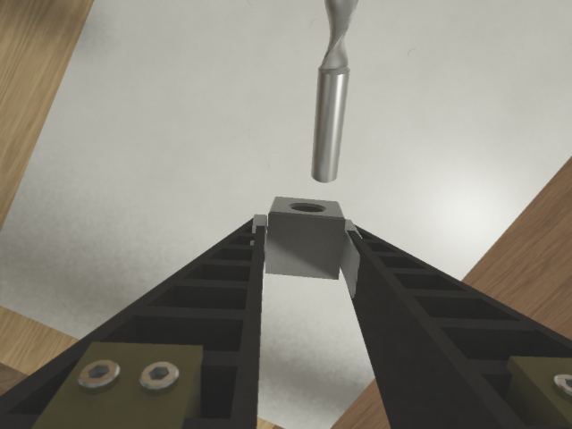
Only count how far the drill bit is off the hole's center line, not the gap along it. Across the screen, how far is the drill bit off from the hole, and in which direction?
5.3 mm to the right
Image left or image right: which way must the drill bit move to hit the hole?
Image left
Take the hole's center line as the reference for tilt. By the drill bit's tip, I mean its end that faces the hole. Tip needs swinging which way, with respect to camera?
Toward the camera.
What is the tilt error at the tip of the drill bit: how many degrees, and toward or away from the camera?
26° away from the camera
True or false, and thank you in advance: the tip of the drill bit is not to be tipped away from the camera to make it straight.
True
